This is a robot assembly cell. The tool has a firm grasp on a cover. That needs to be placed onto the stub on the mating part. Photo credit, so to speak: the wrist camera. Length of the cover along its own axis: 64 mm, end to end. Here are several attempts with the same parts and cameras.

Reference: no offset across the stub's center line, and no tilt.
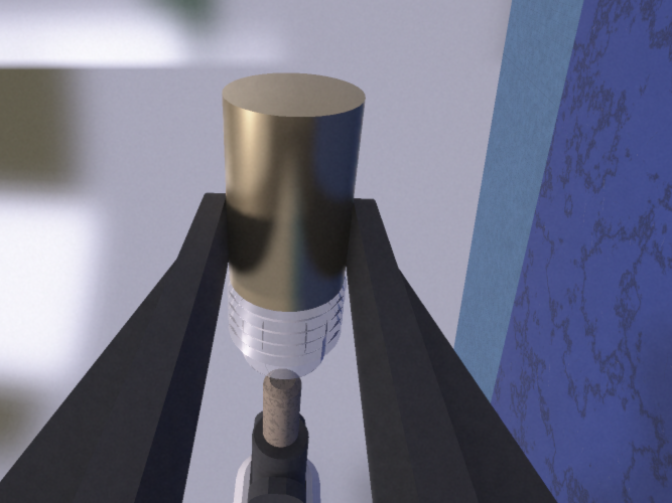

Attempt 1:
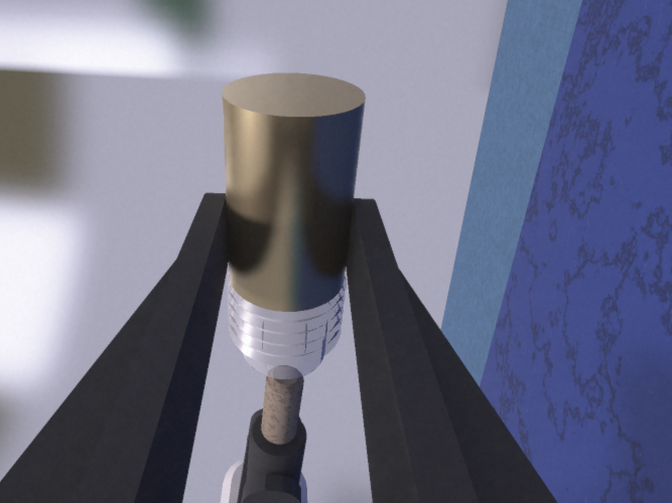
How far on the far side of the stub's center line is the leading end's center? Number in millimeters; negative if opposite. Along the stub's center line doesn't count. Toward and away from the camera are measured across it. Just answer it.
-1.9
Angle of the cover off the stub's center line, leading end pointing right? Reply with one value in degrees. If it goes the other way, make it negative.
+3
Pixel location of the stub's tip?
(285, 374)
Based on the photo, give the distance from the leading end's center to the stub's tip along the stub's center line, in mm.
11.6 mm

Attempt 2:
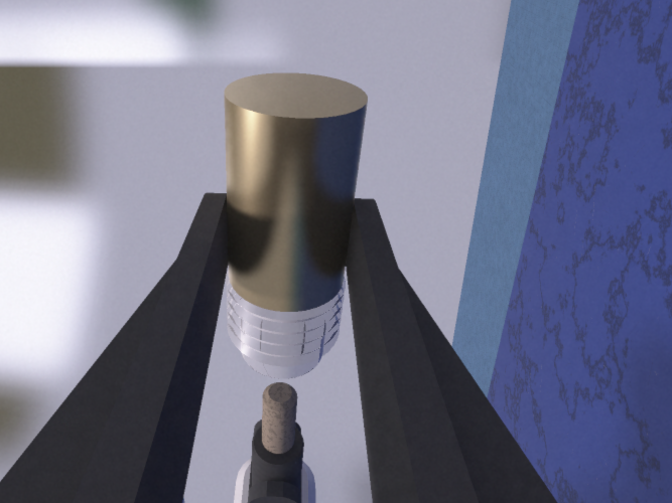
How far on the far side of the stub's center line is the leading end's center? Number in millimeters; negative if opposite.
-6.5
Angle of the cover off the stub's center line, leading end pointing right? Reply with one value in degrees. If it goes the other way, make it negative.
-1
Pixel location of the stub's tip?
(280, 392)
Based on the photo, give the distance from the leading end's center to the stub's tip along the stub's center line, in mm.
25.4 mm

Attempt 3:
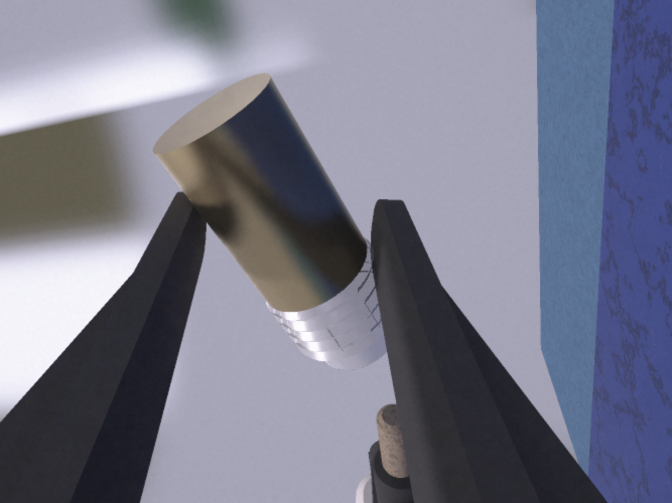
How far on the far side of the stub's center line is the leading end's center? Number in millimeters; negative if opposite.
-0.9
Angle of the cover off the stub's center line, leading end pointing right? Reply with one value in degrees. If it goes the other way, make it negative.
+19
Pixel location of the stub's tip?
(394, 415)
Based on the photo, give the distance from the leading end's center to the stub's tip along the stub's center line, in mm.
32.3 mm

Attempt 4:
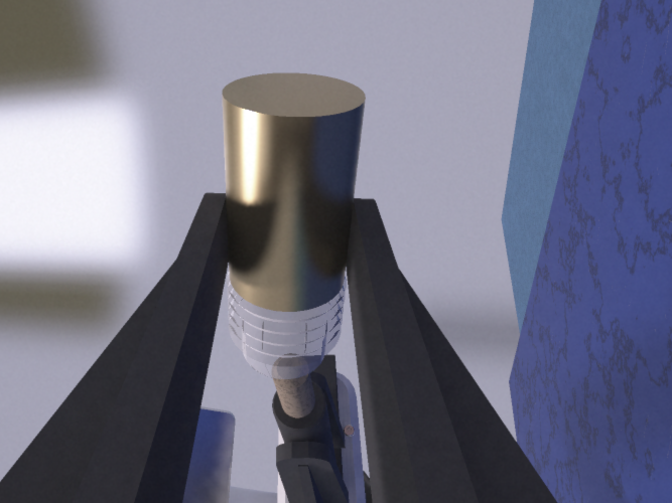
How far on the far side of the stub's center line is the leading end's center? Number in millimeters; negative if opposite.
0.0
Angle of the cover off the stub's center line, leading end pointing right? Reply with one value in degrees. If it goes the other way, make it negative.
-12
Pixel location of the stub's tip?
(289, 367)
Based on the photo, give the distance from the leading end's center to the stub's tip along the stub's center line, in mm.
11.4 mm

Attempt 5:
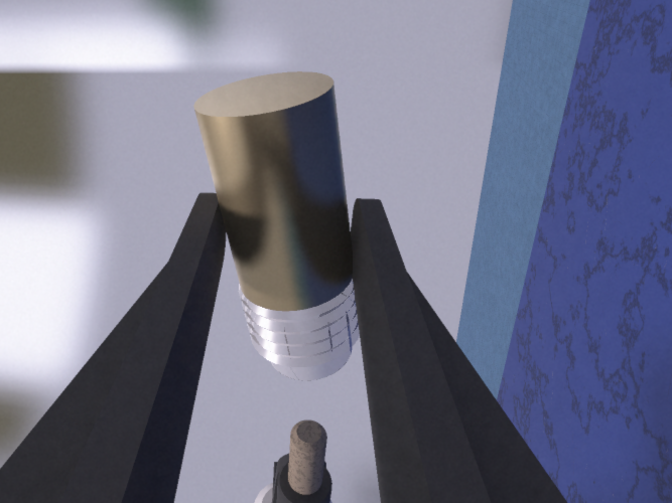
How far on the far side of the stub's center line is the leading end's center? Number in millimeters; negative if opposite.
+1.8
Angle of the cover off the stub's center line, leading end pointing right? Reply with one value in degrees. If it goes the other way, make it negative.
+11
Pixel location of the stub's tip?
(309, 431)
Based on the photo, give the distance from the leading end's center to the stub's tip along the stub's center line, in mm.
29.7 mm
